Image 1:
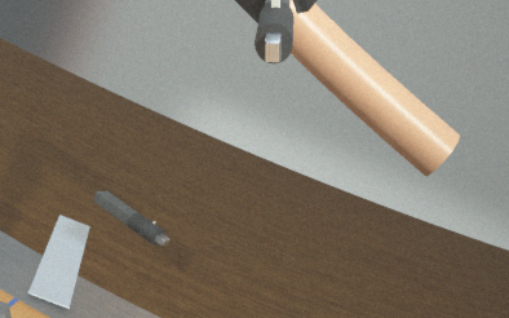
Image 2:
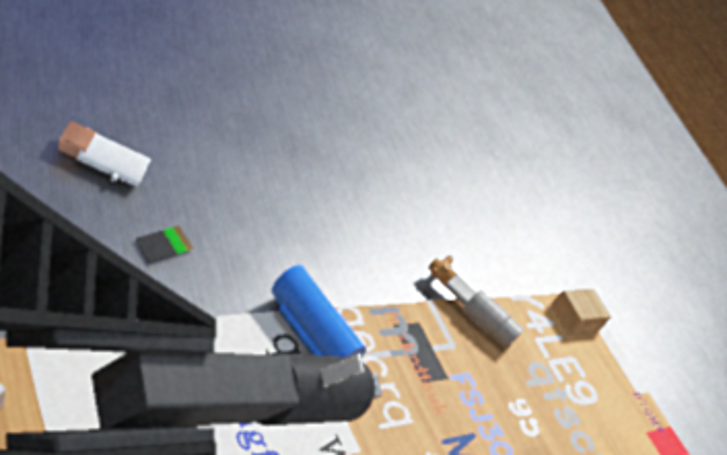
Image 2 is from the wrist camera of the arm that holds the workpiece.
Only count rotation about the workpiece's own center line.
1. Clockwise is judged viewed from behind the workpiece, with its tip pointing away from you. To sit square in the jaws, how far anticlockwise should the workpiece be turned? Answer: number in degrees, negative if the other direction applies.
-16.8
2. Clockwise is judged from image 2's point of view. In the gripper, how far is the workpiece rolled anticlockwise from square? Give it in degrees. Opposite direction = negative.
+16.8
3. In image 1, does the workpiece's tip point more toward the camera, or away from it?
Toward
